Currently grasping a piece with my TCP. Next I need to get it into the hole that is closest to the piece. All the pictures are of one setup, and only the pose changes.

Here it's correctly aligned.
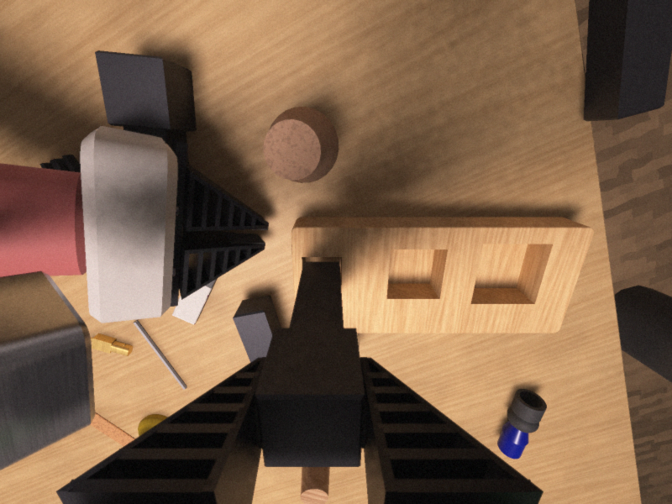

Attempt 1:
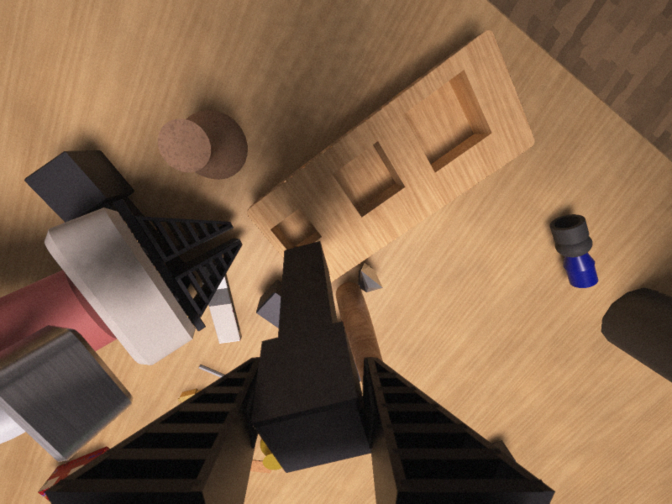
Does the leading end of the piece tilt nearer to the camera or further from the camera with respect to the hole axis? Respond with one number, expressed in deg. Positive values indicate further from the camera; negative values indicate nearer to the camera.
-10

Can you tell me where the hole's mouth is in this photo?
(296, 233)

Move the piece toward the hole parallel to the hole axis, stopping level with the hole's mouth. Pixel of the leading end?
(306, 245)

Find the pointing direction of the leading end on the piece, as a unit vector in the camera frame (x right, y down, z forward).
[-0.10, -0.51, 0.86]

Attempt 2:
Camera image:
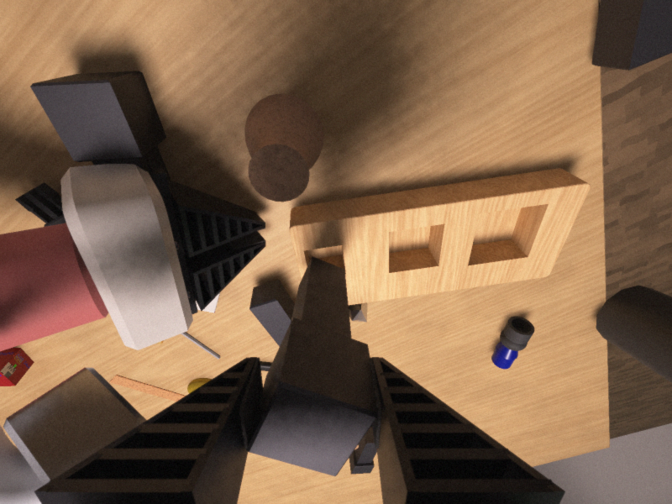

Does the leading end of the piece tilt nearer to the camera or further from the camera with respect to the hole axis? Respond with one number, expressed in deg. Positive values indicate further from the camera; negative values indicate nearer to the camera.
16

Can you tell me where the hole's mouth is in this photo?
(325, 262)

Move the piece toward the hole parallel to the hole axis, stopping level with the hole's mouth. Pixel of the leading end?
(320, 263)

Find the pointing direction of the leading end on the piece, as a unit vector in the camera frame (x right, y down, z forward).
[0.00, -0.37, 0.93]
